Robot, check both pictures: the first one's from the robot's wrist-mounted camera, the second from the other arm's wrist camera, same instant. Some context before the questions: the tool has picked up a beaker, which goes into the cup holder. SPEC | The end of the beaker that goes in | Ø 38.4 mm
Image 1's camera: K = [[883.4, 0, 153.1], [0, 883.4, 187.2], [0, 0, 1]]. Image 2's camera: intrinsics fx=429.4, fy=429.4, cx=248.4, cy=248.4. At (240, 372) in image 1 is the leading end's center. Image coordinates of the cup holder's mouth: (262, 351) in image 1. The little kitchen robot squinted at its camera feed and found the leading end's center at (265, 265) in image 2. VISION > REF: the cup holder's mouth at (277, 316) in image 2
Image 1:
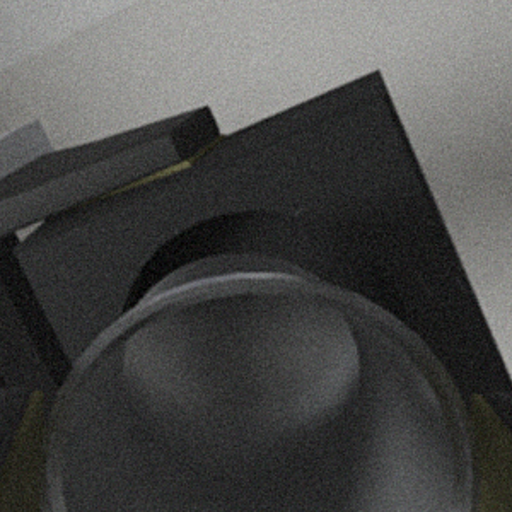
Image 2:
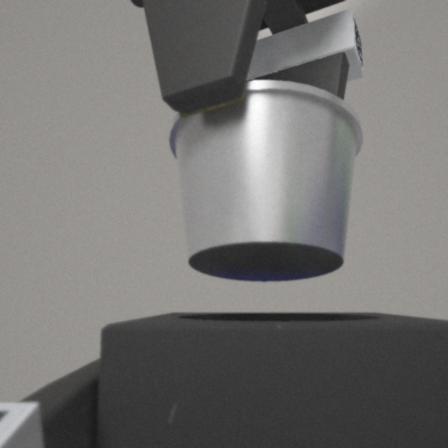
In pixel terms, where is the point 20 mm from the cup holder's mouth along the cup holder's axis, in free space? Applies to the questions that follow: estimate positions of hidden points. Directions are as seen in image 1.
(250, 409)
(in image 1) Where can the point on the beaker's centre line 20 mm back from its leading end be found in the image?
(248, 432)
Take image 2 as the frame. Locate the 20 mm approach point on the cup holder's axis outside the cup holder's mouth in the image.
(276, 237)
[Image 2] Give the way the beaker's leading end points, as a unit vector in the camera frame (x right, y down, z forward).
[-0.01, 0.96, -0.29]
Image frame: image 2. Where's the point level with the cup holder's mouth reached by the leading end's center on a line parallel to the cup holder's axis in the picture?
(265, 316)
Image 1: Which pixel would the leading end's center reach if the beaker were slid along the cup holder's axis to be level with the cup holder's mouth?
(248, 338)
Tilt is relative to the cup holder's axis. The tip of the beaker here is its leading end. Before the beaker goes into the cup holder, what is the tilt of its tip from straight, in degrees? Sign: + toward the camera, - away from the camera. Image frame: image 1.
-6°
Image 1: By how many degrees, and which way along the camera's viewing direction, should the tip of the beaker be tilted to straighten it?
6° toward the camera
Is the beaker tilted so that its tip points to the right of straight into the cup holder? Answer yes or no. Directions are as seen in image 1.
no
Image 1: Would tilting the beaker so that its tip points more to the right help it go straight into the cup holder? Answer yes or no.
yes
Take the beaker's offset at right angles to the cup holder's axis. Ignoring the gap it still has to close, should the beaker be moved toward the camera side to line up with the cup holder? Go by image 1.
No
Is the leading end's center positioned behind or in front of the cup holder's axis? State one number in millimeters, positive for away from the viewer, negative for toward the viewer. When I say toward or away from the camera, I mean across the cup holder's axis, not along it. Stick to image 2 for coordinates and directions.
-1.4
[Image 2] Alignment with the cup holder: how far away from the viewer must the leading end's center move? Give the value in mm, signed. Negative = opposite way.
1.4
